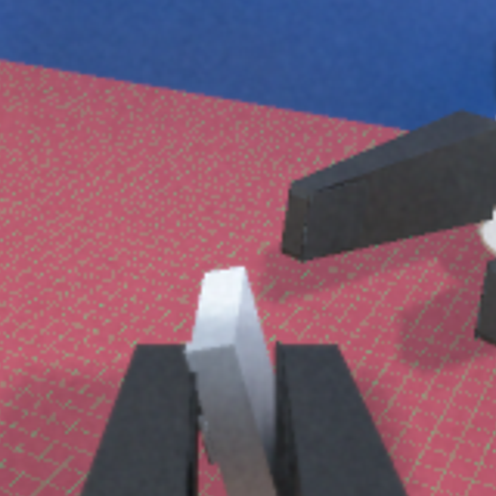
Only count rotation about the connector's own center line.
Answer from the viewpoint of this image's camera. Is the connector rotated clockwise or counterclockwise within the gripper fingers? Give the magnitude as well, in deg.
counterclockwise, 14 degrees
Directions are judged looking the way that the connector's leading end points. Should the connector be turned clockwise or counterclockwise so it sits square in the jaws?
clockwise
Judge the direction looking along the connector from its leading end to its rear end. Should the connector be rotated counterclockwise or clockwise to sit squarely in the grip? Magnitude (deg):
counterclockwise, 14 degrees
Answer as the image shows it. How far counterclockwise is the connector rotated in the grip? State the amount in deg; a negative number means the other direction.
14
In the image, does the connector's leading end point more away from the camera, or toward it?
away
